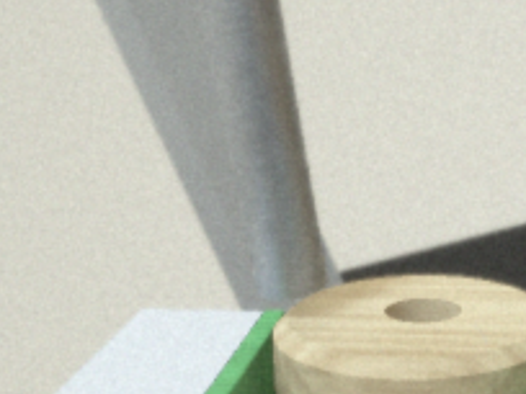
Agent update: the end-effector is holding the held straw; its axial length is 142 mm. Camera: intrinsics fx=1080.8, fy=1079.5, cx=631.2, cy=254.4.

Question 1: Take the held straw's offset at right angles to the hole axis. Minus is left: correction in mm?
13 mm
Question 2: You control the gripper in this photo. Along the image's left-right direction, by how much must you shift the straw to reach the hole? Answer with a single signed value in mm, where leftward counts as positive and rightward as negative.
-13 mm
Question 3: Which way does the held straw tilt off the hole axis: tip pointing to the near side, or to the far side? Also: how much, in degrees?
far side, 5°
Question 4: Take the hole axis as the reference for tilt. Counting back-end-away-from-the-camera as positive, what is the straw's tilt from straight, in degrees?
-5 degrees
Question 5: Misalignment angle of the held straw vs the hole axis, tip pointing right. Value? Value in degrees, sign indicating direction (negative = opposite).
+7
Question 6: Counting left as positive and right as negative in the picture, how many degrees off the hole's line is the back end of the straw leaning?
7°
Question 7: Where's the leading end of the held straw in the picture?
(293, 286)
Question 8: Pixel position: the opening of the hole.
(423, 310)
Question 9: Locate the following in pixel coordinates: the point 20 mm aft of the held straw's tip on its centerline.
(257, 91)
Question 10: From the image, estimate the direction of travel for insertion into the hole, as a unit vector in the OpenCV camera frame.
[-0.05, 0.96, 0.27]
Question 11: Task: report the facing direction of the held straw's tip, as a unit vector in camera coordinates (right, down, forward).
[0.05, 0.92, 0.38]
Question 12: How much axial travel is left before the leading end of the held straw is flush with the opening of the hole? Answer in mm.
3 mm
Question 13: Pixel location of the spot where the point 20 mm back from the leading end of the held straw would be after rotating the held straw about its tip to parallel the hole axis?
(285, 86)
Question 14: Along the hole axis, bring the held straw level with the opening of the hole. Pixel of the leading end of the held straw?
(294, 311)
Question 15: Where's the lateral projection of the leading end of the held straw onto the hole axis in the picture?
(423, 285)
